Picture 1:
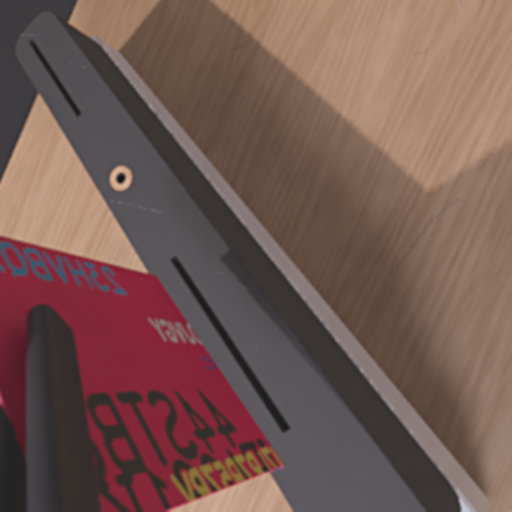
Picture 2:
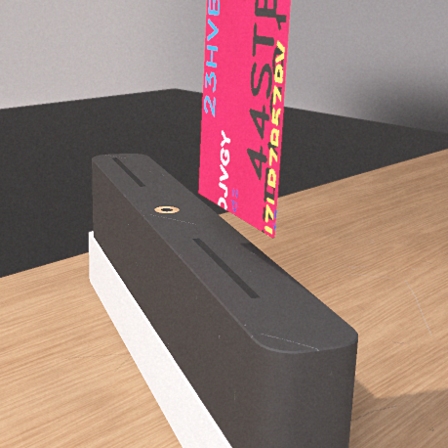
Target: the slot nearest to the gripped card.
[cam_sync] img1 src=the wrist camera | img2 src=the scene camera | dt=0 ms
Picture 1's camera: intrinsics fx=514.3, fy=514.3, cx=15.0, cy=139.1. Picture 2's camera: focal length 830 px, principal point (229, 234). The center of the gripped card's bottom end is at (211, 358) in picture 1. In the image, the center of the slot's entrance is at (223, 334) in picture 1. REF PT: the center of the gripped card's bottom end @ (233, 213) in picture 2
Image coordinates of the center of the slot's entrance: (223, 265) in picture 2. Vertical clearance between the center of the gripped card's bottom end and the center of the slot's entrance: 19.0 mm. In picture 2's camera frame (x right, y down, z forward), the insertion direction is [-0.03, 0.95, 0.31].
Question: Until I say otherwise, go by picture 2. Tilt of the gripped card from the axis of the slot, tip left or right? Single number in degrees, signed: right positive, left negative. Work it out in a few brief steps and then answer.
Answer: Tip at (233, 213)
50 mm back along its center line: (242, 42)
If it were straight, that would be at (239, 43)
The difference has a component of 3.1 px right
At about 3.54 px/mm, that's 3.1 / 3.54 = 0.9 mm
Its rear end leans asin(0.9 / 50) = 1° that way, so its tip points left
Final answer: -1
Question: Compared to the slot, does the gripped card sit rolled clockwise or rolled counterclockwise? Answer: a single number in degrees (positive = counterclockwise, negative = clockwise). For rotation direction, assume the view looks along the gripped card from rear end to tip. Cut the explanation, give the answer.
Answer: 3
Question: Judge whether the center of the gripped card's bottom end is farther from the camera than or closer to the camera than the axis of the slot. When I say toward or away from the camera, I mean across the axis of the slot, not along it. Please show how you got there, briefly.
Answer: Picture 2: tip at (233, 213), slot at (223, 265)
Picture 1: tip at (211, 358), slot at (223, 334)
Let g be the gap along the axis, d the offset away from picture 2's camera, and s the offset to the right in picture 2
s ≈ 2.5 mm
In picture 2 it looks 15.6 mm out along the axis: 0.94 g + 0.34 d = 15.6
In picture 1 it looks 6.2 mm across the axis (down is positive): -0.99 d - 0.16 s = 6.2
Solving: g = 19.0 mm, d = -6.7 mm
Final answer: Closer
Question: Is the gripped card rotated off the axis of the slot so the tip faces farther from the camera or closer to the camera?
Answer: Closer
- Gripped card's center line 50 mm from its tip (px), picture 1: (108, 355)
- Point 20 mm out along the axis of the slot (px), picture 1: (194, 334)
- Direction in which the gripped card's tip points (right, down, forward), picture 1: [0.67, 0.30, 0.67]
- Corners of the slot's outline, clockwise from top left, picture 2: (192, 238), (199, 238), (260, 297), (251, 298)
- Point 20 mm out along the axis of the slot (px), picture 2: (225, 204)
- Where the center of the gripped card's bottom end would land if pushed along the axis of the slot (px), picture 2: (231, 273)
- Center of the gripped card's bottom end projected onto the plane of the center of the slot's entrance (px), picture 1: (238, 357)
